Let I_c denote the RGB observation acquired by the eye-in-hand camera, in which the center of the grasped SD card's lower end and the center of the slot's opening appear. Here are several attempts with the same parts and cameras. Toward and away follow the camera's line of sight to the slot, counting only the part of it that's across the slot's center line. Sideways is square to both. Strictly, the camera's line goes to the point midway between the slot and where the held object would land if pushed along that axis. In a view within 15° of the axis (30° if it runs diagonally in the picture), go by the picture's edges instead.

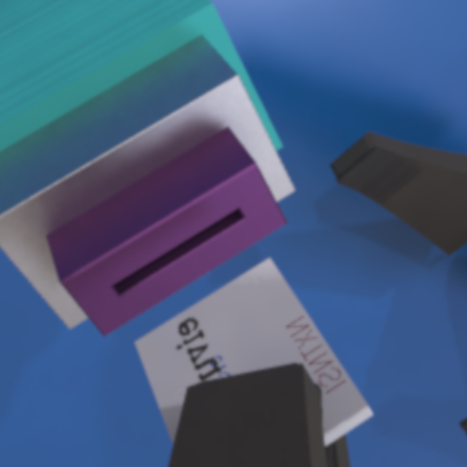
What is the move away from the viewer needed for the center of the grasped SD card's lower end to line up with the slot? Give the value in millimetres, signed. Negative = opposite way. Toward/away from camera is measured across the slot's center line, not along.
0.0

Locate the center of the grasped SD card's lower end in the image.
x=205, y=302

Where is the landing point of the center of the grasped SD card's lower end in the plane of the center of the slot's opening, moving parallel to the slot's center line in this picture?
x=179, y=252

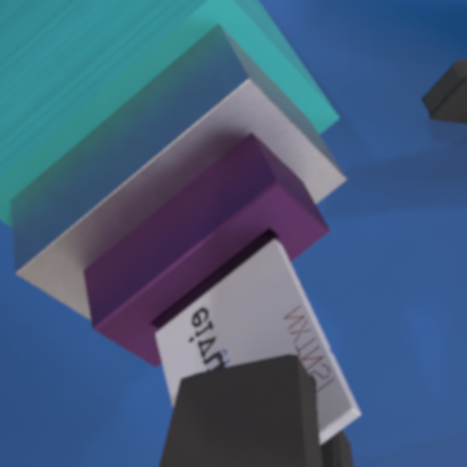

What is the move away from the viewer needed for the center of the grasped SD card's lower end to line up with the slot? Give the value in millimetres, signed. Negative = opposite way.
0.1

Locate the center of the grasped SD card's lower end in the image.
x=217, y=289

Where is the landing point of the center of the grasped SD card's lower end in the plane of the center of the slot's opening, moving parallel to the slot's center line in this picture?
x=214, y=280

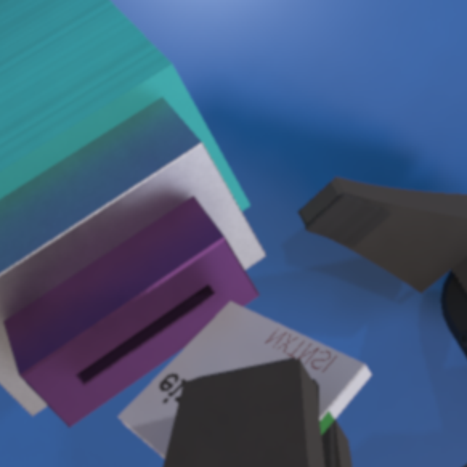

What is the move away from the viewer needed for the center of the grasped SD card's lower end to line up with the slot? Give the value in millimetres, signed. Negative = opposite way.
-2.1

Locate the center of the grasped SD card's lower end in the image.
x=179, y=360

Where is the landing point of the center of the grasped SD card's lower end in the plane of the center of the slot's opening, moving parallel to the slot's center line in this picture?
x=165, y=335

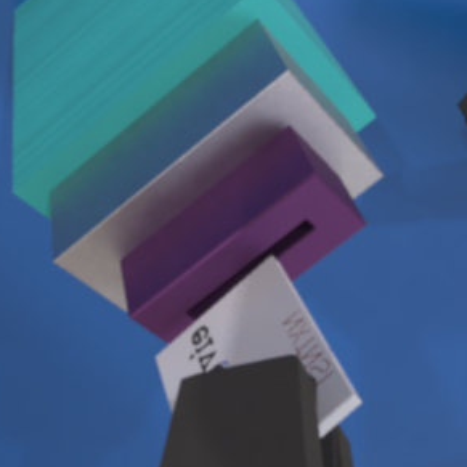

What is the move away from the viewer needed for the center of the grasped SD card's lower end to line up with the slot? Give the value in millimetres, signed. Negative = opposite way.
-3.5

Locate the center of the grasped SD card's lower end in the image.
x=217, y=309

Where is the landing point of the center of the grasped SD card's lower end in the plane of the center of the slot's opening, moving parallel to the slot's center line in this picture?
x=214, y=301

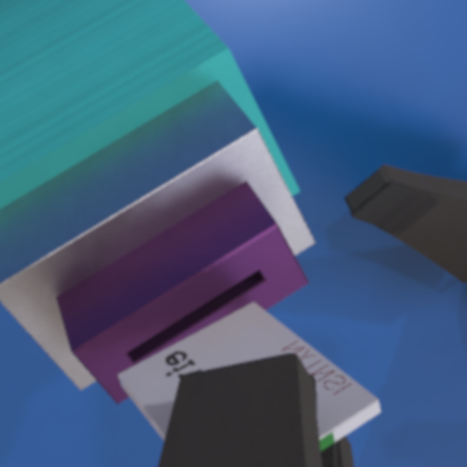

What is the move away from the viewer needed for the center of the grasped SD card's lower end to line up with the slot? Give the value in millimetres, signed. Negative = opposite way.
-0.2

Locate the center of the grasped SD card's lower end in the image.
x=189, y=341

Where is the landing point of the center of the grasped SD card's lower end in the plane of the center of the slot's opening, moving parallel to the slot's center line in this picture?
x=182, y=325

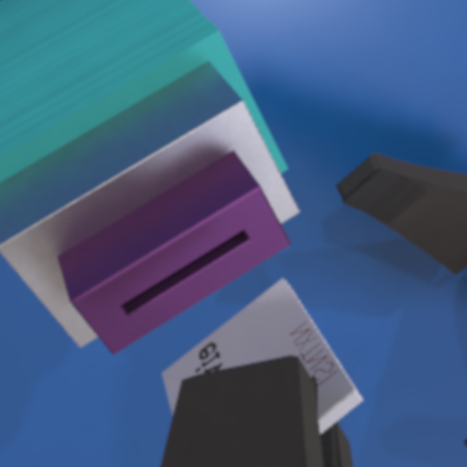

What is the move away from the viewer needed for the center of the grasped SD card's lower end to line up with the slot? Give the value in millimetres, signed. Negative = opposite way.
-1.0

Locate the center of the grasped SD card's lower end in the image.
x=226, y=328

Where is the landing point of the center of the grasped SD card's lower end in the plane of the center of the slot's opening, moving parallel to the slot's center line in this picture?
x=197, y=272

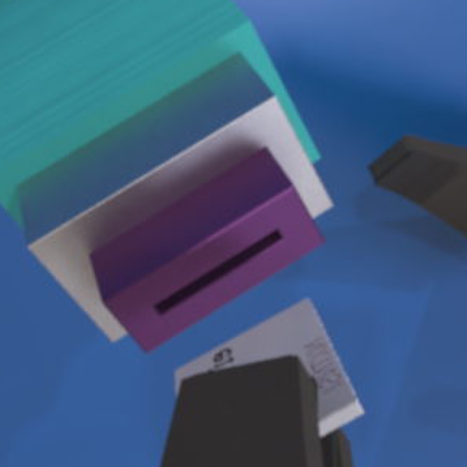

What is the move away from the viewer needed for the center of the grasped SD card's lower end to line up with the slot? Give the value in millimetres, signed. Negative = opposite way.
-3.4

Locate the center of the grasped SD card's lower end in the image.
x=244, y=338

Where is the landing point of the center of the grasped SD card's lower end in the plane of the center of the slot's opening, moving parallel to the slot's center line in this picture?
x=220, y=288

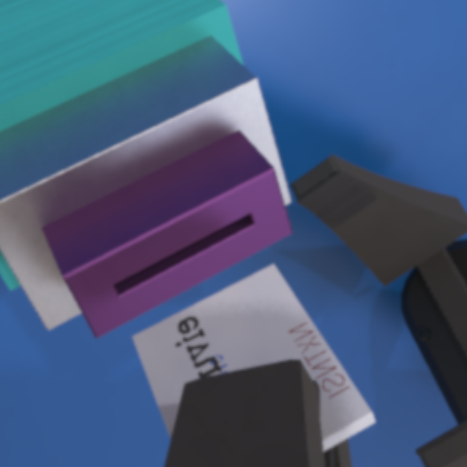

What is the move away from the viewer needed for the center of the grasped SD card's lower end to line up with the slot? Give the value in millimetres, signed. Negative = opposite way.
-2.4

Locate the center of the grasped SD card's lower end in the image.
x=205, y=303

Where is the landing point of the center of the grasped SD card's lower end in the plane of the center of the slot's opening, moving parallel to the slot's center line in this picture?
x=184, y=268
